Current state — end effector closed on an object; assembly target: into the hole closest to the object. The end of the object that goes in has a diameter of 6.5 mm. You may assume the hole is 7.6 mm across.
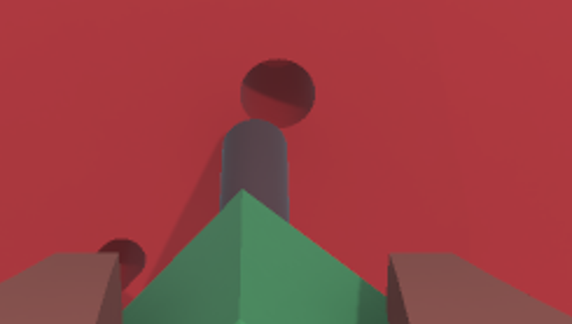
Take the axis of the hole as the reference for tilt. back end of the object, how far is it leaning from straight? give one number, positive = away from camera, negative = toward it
+2.2°

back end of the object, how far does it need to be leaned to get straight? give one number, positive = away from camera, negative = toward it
-2.2°

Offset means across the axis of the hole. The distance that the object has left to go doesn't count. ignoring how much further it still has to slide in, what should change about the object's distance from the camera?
make it closer

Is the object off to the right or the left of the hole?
It's off to the left.
